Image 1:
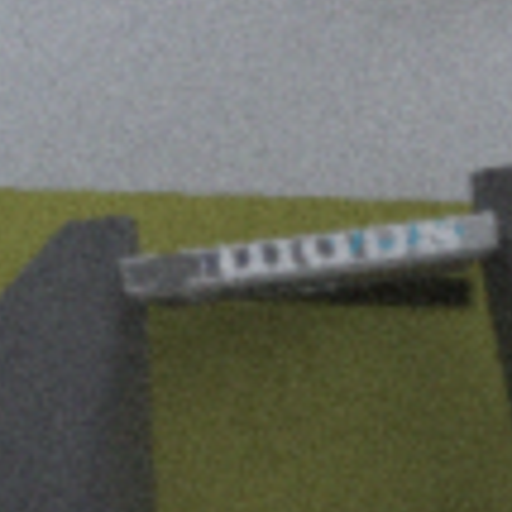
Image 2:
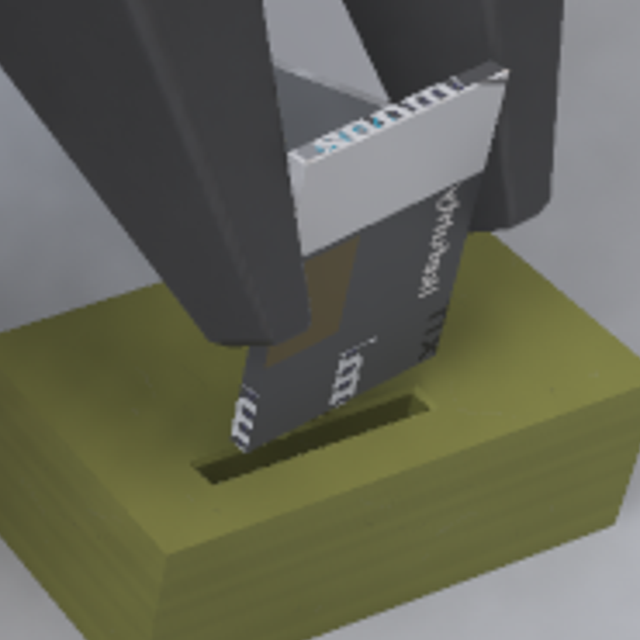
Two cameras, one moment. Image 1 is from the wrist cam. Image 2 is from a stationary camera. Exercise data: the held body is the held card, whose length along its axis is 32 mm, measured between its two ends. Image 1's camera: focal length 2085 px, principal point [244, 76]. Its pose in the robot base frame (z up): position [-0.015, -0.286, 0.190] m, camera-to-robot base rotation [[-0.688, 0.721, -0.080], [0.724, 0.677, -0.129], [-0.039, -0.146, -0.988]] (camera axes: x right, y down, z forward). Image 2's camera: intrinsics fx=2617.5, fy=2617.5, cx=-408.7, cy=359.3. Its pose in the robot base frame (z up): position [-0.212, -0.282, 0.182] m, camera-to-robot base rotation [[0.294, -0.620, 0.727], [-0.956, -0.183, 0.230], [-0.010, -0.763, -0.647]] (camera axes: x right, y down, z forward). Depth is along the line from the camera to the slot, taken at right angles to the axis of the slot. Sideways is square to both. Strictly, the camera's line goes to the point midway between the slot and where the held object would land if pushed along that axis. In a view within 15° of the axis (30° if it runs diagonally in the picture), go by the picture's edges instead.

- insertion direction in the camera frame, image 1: [0.04, 0.15, 0.99]
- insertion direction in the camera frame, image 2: [0.01, 0.76, 0.65]
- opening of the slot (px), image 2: [315, 434]
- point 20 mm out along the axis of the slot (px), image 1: [319, 275]
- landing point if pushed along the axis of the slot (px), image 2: [325, 436]
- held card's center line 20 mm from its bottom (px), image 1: [310, 263]
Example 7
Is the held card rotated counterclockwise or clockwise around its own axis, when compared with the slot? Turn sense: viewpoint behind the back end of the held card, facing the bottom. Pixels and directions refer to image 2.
counterclockwise
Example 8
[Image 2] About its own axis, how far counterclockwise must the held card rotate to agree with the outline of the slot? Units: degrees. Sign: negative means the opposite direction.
-9
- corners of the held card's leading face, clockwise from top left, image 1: [160, 283], [460, 245], [464, 272], [163, 309]
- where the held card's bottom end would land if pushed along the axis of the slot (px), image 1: [312, 280]
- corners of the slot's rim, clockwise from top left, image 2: [196, 463], [414, 388], [431, 405], [213, 481]
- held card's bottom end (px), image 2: [334, 398]
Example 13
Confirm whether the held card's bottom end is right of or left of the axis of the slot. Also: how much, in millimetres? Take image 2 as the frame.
0.9 mm right
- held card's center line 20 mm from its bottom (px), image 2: [374, 224]
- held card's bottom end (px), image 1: [312, 277]
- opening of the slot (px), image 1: [320, 288]
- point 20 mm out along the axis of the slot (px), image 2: [354, 264]
